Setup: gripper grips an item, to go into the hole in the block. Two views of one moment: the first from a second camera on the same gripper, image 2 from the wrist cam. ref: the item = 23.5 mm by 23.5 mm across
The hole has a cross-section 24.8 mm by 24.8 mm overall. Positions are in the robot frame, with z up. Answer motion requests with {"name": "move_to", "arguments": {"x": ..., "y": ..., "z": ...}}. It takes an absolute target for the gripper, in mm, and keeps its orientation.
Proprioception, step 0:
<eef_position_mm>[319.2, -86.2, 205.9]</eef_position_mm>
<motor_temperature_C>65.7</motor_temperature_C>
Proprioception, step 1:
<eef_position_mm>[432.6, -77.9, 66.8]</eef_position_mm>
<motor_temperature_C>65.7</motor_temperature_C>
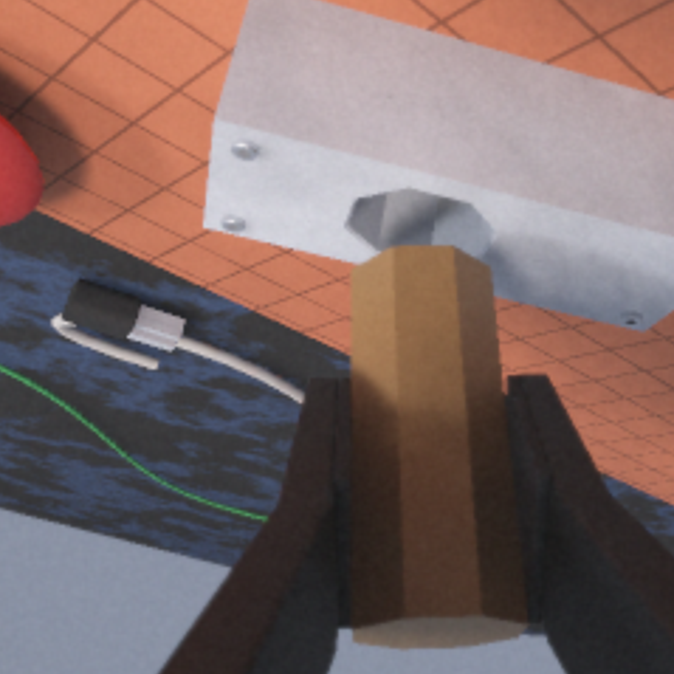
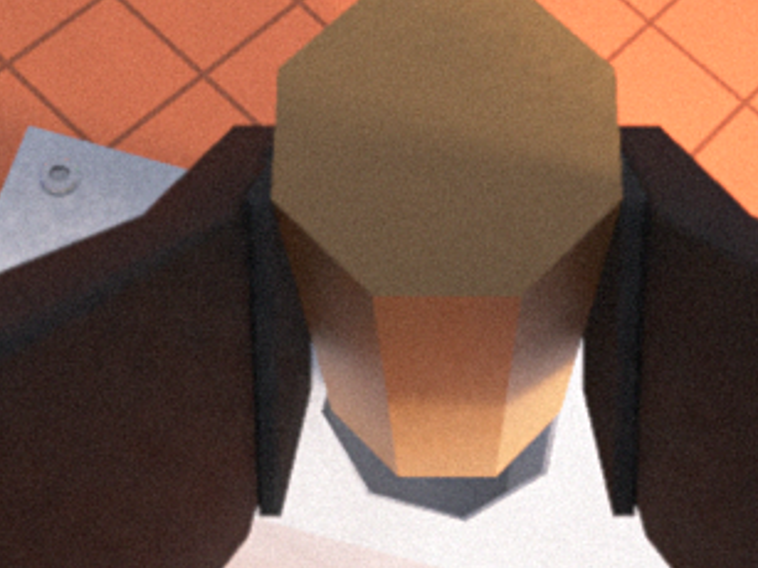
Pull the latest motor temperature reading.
65.7 C

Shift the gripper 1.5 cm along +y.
{"name": "move_to", "arguments": {"x": 432.6, "y": -62.9, "z": 66.8}}
